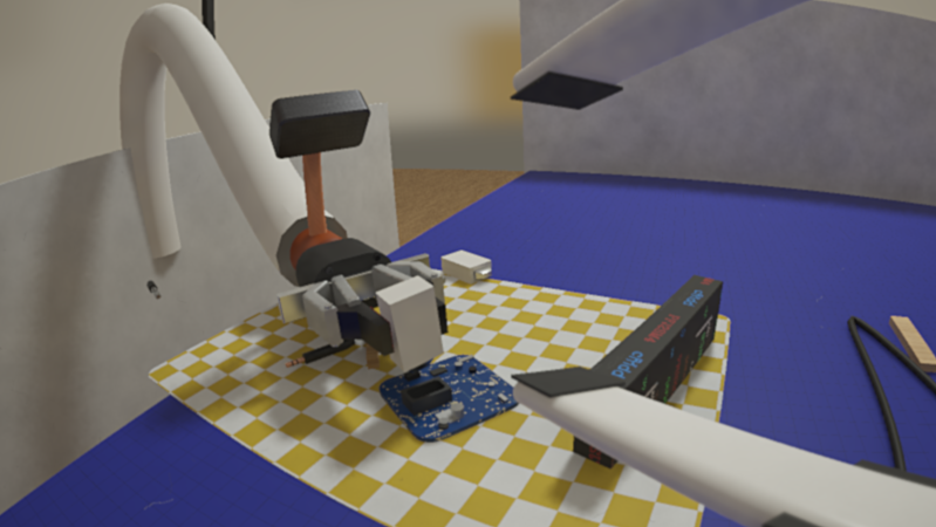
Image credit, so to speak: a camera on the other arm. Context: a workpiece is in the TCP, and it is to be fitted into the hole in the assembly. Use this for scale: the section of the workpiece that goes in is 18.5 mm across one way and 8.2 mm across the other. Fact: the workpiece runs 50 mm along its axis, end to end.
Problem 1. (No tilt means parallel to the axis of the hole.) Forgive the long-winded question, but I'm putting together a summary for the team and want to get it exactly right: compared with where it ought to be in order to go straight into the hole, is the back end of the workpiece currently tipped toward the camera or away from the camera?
Toward

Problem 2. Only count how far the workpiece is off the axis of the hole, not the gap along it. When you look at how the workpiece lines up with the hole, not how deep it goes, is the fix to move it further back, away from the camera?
No

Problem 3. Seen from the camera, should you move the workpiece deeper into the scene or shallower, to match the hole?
Shallower

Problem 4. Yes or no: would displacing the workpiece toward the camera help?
Yes

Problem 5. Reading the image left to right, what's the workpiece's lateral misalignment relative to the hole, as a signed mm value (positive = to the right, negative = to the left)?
-2.0 mm

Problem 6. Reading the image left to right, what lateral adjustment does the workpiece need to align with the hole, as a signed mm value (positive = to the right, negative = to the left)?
+2.0 mm

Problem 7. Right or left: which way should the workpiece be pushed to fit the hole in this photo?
It should be pushed to the right.

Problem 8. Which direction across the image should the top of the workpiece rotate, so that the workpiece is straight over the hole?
Right

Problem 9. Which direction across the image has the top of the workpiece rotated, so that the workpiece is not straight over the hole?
Left
